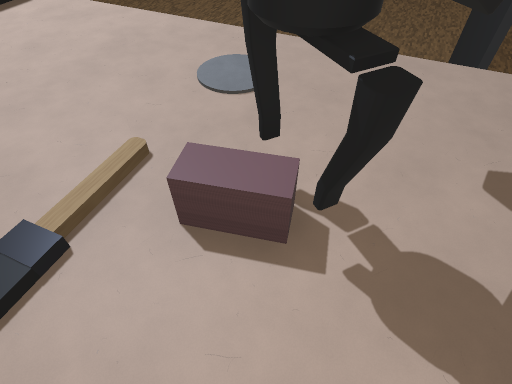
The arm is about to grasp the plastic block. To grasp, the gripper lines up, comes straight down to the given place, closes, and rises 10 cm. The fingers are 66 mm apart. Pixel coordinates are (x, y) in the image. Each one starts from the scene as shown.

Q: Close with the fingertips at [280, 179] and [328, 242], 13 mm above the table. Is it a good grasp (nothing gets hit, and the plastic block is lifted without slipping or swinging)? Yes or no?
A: No

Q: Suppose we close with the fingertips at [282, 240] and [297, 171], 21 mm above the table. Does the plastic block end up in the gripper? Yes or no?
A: Yes

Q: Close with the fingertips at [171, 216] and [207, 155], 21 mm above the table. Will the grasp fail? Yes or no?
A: No

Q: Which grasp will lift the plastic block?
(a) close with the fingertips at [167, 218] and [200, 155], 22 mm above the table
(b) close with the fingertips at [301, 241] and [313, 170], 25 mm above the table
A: (a)

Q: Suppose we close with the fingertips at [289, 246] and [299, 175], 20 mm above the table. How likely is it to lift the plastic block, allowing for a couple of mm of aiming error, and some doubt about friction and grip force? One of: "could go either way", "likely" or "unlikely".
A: likely

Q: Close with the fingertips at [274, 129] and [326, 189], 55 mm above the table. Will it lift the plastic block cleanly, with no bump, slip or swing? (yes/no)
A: no
